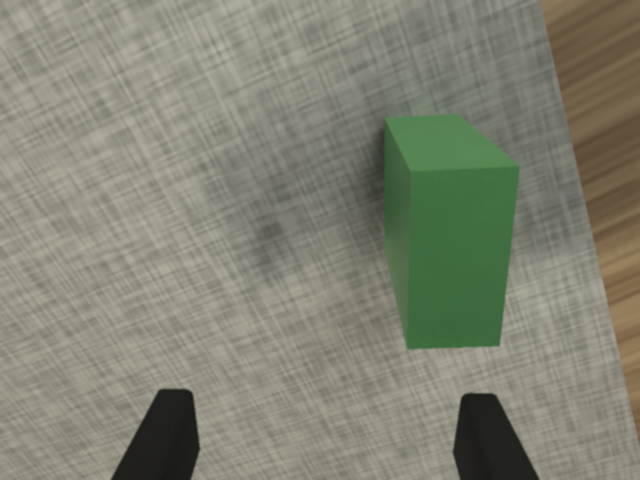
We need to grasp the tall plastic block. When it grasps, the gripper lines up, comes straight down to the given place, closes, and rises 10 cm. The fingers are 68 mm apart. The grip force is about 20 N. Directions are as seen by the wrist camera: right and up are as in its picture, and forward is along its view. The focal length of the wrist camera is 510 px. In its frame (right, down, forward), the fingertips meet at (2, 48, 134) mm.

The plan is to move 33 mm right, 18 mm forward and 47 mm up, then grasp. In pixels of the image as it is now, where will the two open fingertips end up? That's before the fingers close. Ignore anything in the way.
(322, 244) and (551, 246)

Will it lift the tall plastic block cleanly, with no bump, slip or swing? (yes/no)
yes

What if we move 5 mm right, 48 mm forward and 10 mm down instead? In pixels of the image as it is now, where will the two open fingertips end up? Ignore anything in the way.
(242, 403) and (432, 406)

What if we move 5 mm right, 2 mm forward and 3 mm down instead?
(217, 429) and (473, 433)

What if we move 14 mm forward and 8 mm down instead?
(208, 433) and (443, 436)

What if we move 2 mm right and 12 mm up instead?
(204, 376) and (463, 379)

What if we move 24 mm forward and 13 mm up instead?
(215, 353) and (435, 356)

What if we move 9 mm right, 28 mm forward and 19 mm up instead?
(247, 331) and (462, 334)

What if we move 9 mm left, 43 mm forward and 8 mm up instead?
(200, 356) and (396, 359)
